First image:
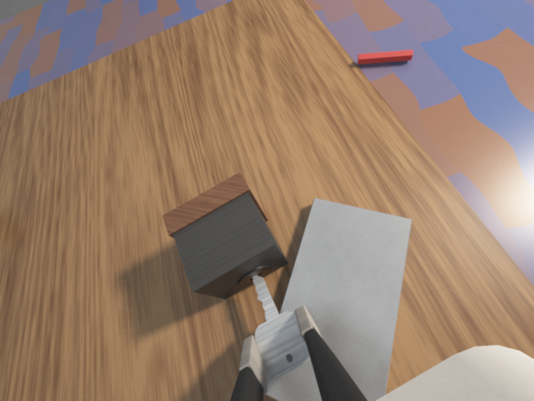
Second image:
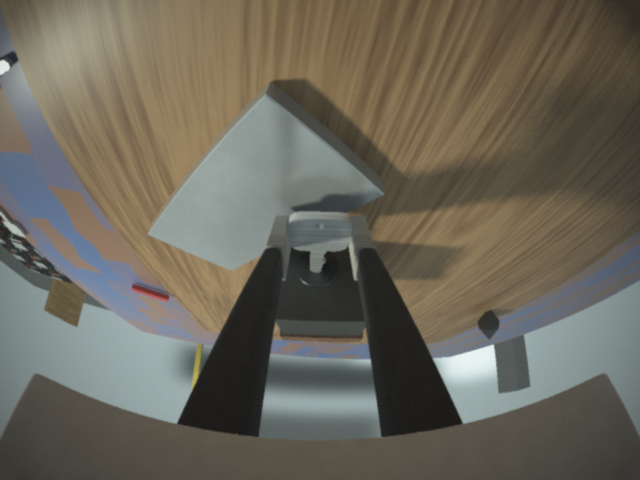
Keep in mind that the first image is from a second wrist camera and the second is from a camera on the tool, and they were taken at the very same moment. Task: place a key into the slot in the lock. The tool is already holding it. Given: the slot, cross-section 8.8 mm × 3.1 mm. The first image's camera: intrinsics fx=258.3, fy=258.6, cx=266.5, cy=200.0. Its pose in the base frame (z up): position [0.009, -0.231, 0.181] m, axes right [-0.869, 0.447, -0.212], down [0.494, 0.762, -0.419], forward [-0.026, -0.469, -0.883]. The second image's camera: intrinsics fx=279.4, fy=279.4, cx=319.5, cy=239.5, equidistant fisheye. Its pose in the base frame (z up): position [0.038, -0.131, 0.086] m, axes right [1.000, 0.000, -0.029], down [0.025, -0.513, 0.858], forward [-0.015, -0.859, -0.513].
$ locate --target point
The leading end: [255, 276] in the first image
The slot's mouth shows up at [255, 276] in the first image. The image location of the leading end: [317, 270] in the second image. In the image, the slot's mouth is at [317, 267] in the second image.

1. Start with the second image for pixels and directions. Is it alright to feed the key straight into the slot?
Not yet. Swing the key's tail end 2° left, pivoting on its leading end. Shift the key 2.2 mm away from the camera. Then push it straight in.

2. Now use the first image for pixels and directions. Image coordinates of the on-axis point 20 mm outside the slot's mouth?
[270, 307]

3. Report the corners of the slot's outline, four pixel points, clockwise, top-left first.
[249, 279], [261, 272], [262, 273], [250, 280]

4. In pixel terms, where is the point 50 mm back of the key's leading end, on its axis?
[291, 363]

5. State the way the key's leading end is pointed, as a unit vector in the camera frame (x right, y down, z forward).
[-0.41, -0.78, 0.47]

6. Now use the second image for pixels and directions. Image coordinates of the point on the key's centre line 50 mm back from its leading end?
[321, 218]

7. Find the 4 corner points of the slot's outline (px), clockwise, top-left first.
[309, 264], [325, 264], [325, 269], [309, 269]

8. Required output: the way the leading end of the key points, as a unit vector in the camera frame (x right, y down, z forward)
[-0.04, 0.51, 0.86]

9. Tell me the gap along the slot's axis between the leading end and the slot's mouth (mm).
0.2 mm

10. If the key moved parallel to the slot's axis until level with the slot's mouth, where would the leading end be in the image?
[317, 270]

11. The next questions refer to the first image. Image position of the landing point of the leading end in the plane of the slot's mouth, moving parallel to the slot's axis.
[254, 276]

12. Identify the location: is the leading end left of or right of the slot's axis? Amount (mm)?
Left, 0.3 mm

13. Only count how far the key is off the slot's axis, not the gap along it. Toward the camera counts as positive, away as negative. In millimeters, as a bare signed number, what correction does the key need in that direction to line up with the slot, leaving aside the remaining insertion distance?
-2.2

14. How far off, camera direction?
2.2 mm too close to the camera.
